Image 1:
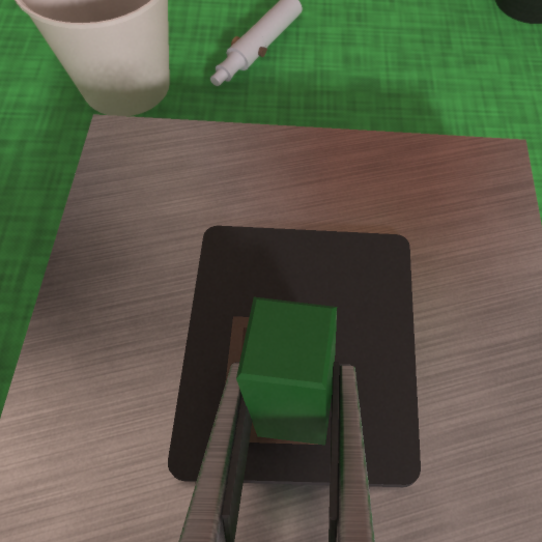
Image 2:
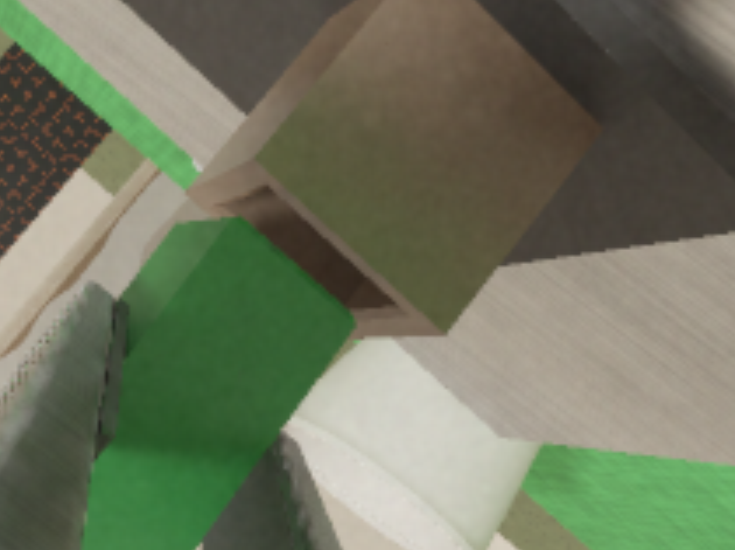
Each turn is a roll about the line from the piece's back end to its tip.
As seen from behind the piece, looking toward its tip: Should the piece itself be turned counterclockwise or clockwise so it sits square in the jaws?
counterclockwise
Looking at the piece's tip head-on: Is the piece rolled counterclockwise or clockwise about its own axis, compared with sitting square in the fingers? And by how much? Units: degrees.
counterclockwise, 6°
